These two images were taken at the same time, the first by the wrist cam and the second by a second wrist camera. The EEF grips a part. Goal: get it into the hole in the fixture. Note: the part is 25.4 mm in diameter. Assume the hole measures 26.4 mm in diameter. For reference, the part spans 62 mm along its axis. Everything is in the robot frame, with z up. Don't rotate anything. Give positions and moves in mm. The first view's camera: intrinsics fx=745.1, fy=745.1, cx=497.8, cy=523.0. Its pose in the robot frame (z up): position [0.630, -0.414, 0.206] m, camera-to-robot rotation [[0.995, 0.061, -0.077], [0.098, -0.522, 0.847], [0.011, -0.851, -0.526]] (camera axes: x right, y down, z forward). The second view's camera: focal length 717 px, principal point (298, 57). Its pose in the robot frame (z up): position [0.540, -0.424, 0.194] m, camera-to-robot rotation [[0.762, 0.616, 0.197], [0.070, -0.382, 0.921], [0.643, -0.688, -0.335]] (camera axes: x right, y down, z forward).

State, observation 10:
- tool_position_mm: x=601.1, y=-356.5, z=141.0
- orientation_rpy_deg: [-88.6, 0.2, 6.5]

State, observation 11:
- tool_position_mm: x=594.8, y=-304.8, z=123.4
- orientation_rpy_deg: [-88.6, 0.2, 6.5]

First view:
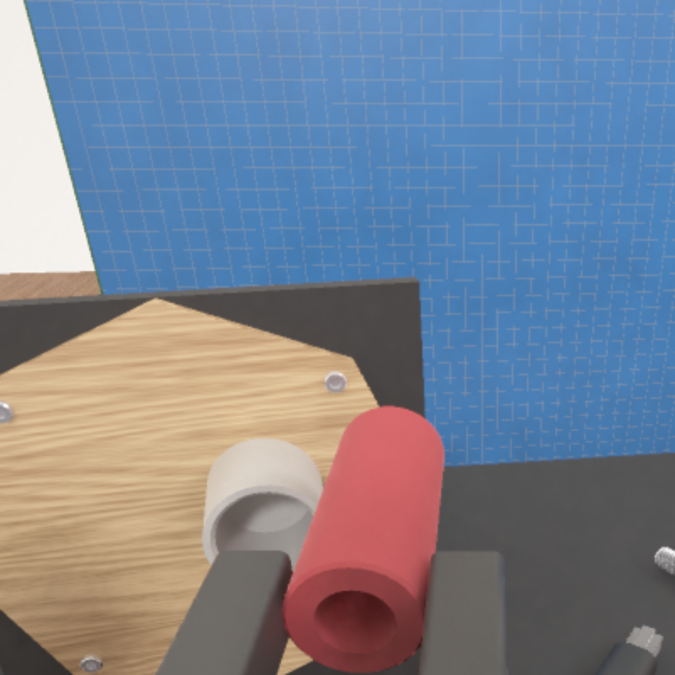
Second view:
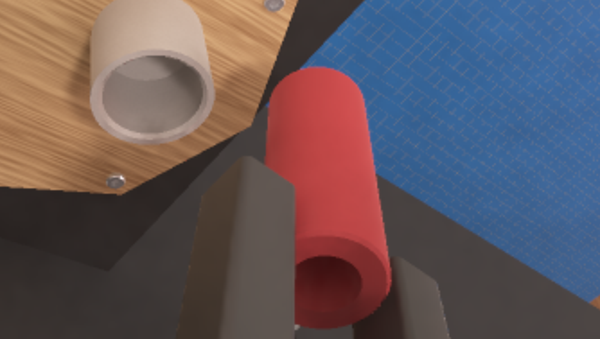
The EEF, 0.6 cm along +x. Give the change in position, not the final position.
x=6.0, y=0.0, z=0.0
